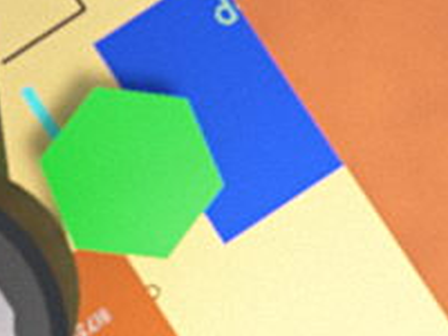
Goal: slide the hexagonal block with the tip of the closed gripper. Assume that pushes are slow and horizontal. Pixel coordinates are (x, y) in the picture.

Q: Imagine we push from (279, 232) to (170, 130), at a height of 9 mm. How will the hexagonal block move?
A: It slides, and turns counterclockwise by about 40° (seen from above).
